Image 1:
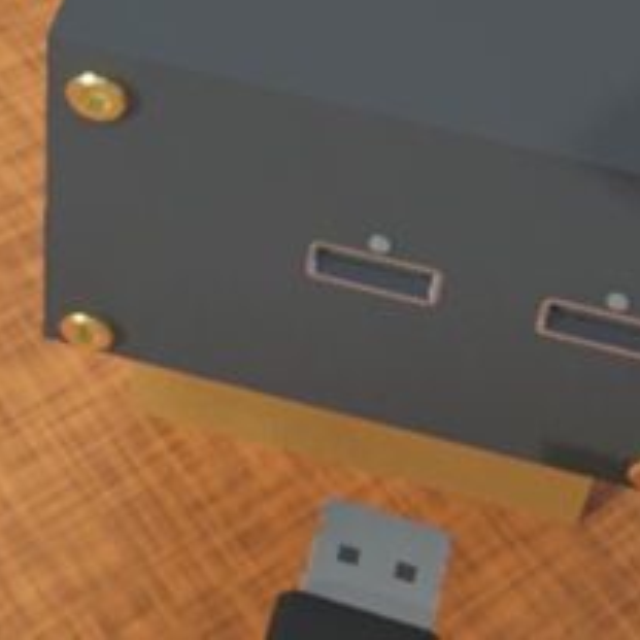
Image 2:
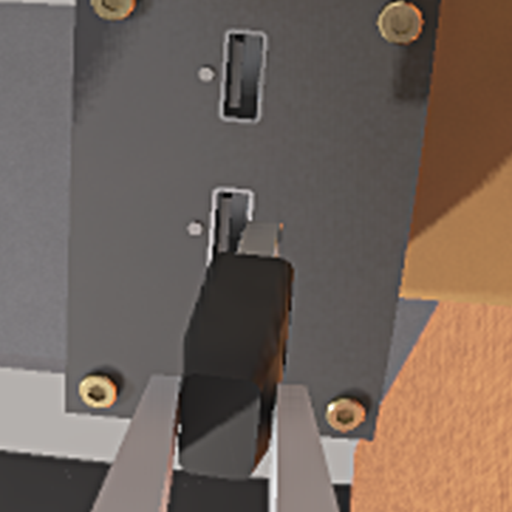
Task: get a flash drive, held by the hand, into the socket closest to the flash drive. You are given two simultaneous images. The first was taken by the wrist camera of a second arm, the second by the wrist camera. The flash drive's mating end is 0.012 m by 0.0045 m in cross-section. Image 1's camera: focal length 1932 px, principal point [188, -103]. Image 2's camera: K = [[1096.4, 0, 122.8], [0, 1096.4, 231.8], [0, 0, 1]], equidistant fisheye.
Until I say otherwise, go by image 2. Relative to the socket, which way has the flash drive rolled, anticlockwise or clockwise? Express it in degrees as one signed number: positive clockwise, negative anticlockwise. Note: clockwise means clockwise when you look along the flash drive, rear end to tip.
-1
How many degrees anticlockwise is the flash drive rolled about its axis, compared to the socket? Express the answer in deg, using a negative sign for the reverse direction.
1
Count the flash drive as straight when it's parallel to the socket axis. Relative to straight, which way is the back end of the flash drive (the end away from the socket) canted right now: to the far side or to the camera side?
Far side
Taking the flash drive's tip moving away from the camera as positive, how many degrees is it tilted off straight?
-3°
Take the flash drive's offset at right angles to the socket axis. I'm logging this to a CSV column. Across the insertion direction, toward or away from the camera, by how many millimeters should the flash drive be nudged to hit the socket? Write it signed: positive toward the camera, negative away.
-6
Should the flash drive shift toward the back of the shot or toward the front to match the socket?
Toward the back
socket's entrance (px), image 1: [373, 273]
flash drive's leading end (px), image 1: [387, 526]
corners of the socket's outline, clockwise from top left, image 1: [316, 244], [437, 274], [430, 301], [311, 272]
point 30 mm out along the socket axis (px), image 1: [313, 539]
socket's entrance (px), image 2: [230, 230]
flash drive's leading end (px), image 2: [261, 263]
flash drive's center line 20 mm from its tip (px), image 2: [239, 347]
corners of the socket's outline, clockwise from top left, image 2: [217, 190], [249, 193], [242, 269], [210, 267]
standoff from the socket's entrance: 24 mm
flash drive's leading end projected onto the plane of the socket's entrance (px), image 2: [262, 193]
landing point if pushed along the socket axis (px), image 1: [429, 312]
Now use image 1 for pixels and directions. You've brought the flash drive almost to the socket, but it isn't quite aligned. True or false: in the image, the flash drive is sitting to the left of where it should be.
False
